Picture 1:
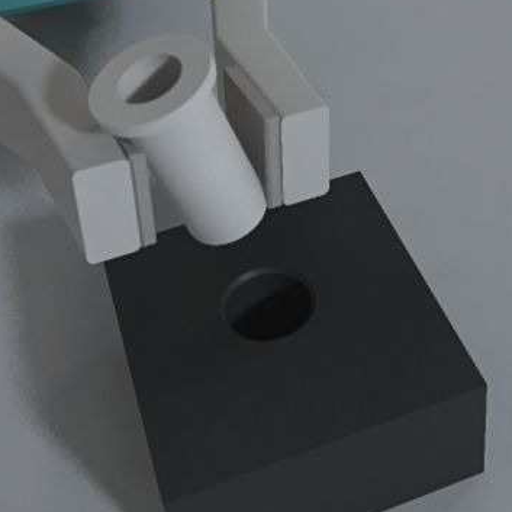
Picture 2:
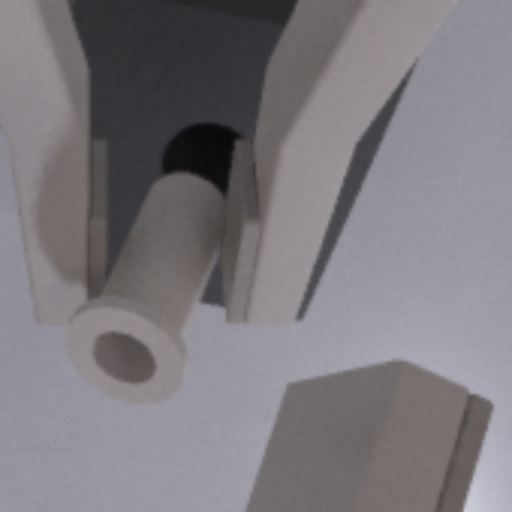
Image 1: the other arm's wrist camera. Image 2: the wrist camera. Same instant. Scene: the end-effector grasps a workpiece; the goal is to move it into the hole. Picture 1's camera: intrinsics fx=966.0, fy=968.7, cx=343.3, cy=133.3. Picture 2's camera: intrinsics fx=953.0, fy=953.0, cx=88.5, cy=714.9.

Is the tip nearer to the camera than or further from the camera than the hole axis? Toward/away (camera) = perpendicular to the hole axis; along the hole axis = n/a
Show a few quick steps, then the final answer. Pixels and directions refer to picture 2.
Picture 2: tip at [188, 213], hole at [206, 167]
Picture 1: tip at [227, 210], hole at [267, 302]
Let g be the gap along the axis, d the offset away from picture 2's camera, and s the offset to the right in picture 2
s ≈ -2.0 mm
In picture 2 it looks 6.1 mm out along the axis: 0.63 g + 0.78 d + 0.01 s = 6.1
In picture 1 it looks 15.0 mm out along the axis: 0.66 g - 0.72 d + 0.21 s = 15.0
Solving: g = 17.0 mm, d = -5.9 mm
Final answer: Nearer
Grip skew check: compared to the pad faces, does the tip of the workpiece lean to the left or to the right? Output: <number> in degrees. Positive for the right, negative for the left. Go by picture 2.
20
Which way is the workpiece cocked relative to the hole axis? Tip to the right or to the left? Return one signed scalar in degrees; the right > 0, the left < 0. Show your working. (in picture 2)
Tip at [188, 213]
20 mm back along its center line: [144, 312]
If it were straight, that would be at [177, 318]
The difference has a component of 33.5 px to the left
At about 7.07 px/mm, that's 33.5 / 7.07 = 4.7 mm
Its tail end leans asin(4.7 / 20) = 14° that way, so its tip points to the right
Final answer: 14
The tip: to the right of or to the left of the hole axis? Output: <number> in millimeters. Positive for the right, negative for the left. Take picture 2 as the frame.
-2.0
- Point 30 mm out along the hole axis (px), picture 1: [242, 163]
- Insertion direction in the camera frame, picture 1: [0.07, 0.77, 0.64]
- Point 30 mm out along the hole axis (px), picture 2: [191, 312]
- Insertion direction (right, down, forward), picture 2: [0.12, -0.93, 0.35]
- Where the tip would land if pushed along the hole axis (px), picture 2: [197, 132]
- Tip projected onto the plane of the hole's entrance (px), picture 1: [242, 284]
